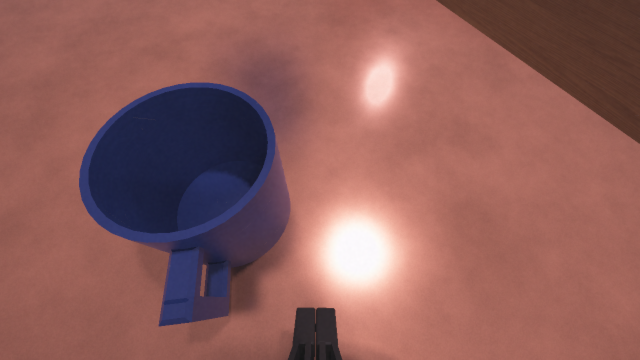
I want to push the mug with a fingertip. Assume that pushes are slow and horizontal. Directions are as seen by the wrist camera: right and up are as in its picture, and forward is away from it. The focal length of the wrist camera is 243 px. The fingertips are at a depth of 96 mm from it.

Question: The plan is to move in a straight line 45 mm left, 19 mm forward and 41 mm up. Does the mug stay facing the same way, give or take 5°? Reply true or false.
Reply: true

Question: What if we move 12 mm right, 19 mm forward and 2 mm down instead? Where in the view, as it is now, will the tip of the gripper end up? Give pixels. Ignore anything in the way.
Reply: (342, 298)

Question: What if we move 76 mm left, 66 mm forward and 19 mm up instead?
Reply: (203, 232)

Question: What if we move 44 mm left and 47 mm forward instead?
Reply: (242, 271)

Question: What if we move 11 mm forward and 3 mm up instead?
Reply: (316, 296)

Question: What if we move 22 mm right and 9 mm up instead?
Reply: (371, 294)

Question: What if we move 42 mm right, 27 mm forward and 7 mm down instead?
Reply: (399, 300)

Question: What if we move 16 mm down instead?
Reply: (315, 355)
